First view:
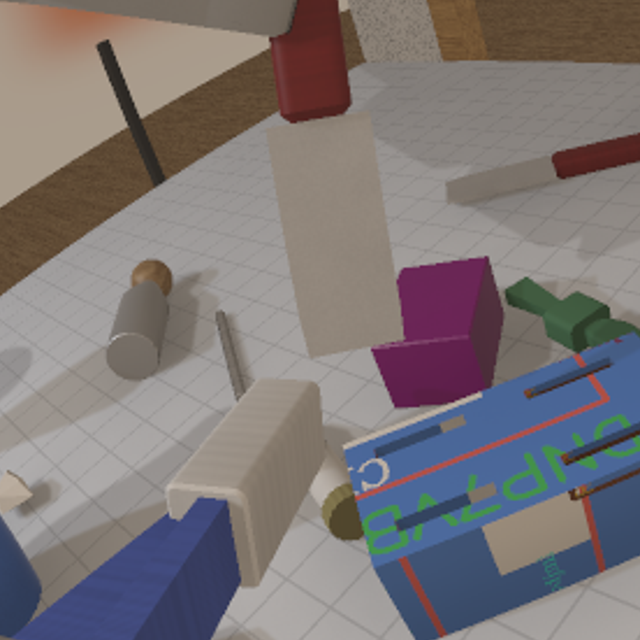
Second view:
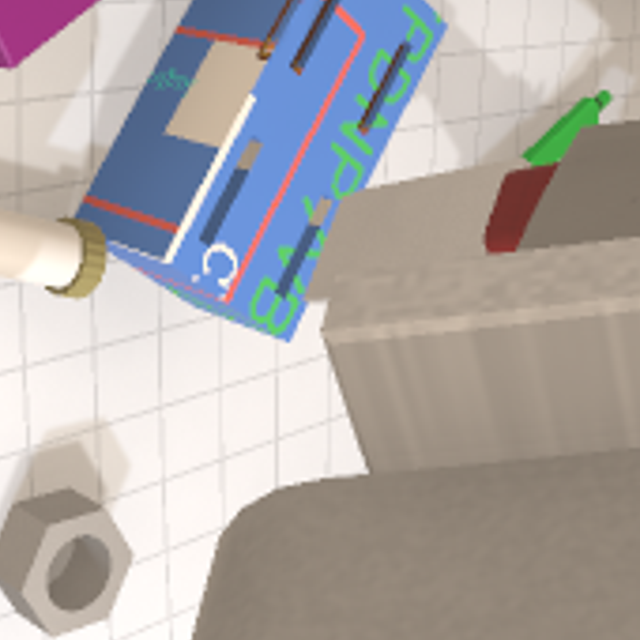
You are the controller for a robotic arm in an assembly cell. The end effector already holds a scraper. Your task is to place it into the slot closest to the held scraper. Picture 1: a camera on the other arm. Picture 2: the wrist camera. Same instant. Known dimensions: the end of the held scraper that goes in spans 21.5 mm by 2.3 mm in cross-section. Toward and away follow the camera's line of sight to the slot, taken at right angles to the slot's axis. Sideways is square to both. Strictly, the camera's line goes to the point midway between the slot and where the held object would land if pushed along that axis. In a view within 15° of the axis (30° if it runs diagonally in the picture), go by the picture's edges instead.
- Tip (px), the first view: (357, 348)
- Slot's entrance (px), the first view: (419, 436)
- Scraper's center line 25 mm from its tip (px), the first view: (336, 233)
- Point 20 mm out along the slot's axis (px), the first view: (393, 371)
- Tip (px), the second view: (324, 249)
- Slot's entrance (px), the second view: (231, 190)
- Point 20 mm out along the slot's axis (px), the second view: (302, 211)
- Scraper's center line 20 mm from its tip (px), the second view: (392, 239)
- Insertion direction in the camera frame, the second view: [-0.84, -0.20, 0.50]
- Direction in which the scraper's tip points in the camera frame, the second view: [-0.74, 0.10, 0.67]
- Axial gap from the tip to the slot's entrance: 29.2 mm
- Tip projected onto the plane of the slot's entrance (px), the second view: (218, 216)
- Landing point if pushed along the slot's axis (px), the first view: (398, 445)
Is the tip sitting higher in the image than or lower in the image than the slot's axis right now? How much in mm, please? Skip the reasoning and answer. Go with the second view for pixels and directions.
5.4 mm lower
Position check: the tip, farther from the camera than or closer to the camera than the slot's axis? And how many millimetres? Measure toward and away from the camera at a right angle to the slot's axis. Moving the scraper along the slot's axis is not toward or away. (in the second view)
1.3 mm closer
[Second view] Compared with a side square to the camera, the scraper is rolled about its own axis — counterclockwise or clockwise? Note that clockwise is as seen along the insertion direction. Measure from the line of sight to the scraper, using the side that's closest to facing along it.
Clockwise
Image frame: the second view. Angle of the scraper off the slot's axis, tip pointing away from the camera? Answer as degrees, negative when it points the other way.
15
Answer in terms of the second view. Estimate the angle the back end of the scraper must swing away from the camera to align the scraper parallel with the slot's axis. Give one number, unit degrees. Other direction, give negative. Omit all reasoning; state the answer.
15
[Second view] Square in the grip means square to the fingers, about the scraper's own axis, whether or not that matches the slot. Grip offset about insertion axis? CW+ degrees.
-30°
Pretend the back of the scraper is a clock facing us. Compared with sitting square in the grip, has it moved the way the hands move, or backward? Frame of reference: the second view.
It has moved backward, 30°.
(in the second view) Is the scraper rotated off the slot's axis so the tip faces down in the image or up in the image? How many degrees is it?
14° down
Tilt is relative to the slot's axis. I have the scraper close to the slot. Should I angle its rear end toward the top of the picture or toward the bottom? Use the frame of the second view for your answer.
Bottom
